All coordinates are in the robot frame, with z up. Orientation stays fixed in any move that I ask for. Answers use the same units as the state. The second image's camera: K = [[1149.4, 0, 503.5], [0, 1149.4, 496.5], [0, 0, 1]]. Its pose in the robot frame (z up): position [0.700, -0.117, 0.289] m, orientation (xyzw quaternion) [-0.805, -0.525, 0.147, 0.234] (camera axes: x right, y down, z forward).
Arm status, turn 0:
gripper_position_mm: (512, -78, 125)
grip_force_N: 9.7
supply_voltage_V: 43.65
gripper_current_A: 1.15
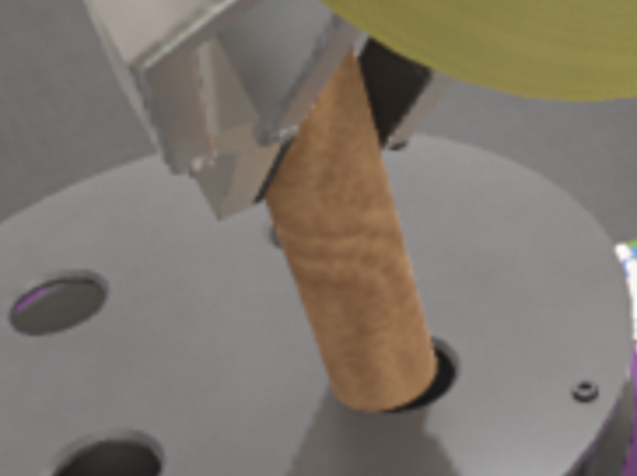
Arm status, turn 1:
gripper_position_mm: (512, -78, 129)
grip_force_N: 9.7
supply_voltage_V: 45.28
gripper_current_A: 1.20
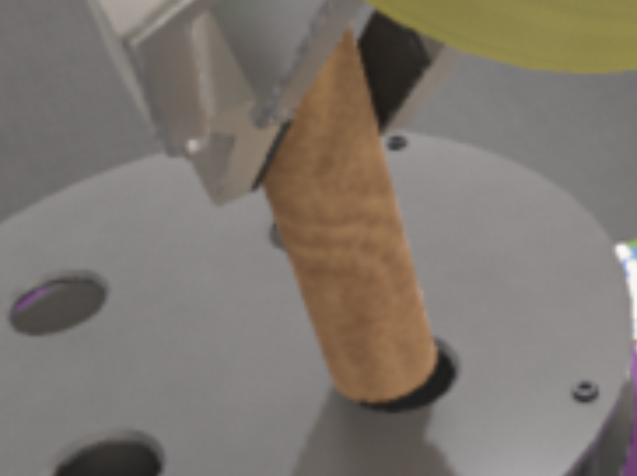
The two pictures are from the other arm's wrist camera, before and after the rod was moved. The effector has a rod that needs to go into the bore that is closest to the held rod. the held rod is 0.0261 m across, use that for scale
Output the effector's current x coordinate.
512
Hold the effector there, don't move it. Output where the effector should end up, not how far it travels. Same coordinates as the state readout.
(512, -78, 129)
